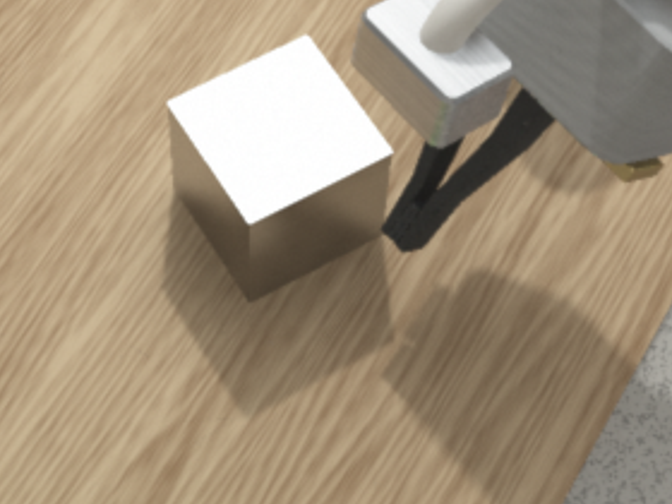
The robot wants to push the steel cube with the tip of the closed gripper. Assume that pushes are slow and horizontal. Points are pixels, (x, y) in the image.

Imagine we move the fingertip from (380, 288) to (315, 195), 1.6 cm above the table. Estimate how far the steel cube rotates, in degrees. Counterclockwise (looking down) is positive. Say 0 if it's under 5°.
32
